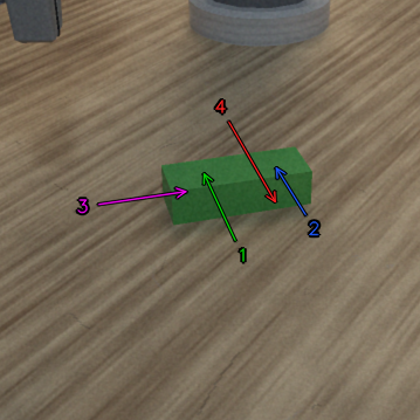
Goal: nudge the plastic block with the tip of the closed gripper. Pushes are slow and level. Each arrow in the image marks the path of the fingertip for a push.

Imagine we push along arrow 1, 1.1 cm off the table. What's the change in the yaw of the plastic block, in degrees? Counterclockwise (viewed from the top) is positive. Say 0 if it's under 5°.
-44
